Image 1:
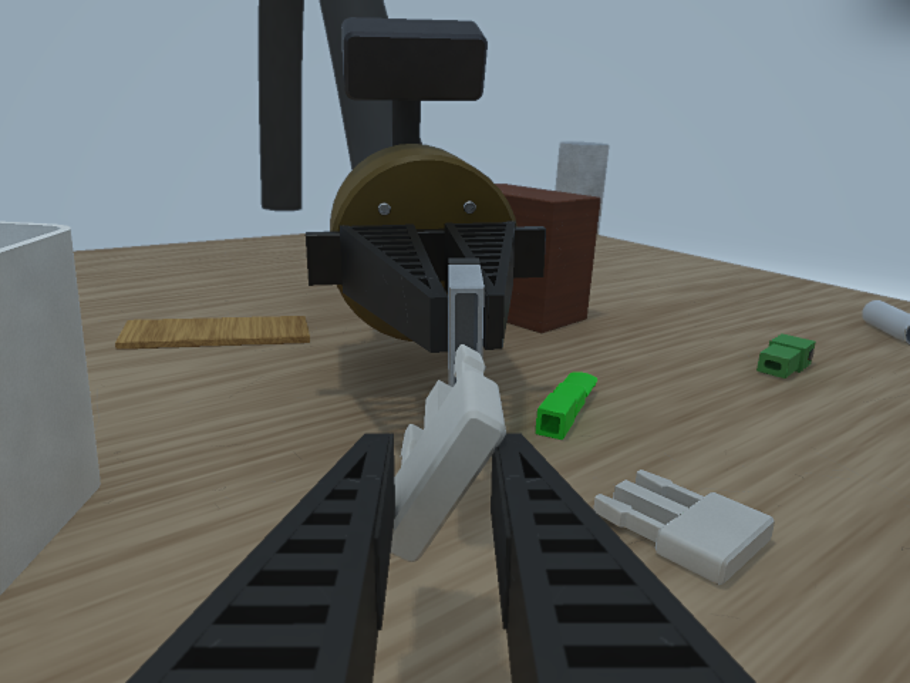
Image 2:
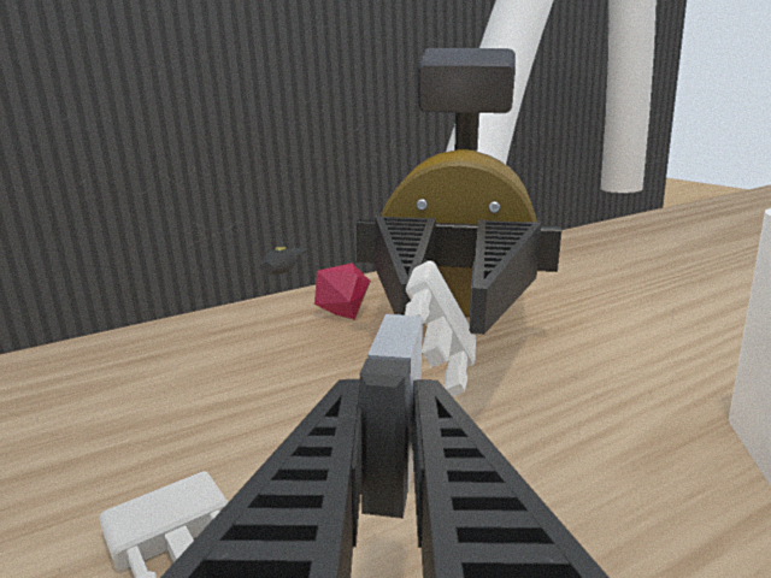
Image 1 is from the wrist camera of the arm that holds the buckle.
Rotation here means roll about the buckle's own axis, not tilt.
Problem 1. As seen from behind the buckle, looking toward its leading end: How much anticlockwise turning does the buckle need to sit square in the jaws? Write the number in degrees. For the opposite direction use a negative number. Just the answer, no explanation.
30
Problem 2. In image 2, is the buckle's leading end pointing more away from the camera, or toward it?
toward
